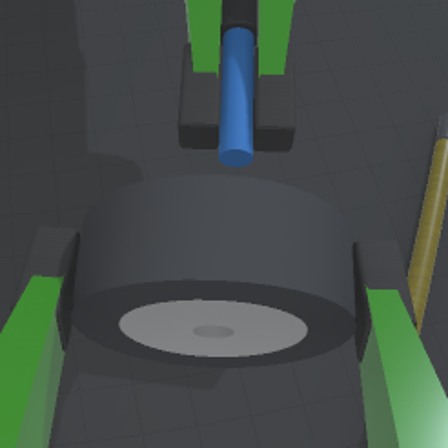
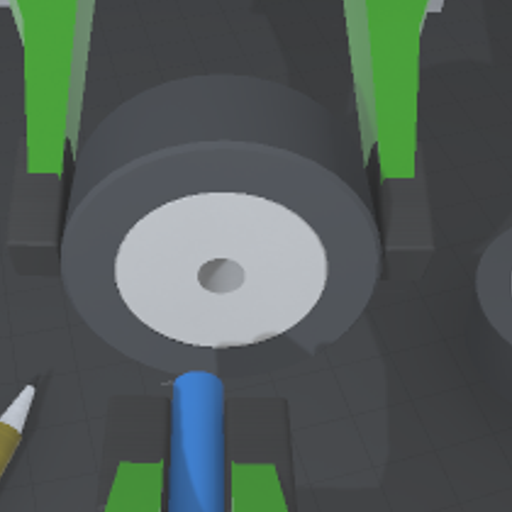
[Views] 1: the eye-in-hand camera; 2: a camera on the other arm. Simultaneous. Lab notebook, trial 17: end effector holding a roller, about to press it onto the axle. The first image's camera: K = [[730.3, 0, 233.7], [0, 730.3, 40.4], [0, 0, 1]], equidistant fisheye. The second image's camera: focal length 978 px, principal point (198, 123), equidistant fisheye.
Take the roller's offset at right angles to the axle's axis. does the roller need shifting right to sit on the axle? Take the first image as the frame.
yes

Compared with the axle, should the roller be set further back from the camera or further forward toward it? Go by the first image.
Further back

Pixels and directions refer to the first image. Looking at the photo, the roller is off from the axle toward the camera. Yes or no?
Yes

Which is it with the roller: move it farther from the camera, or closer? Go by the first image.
Move it farther from the camera, 3.4 mm.
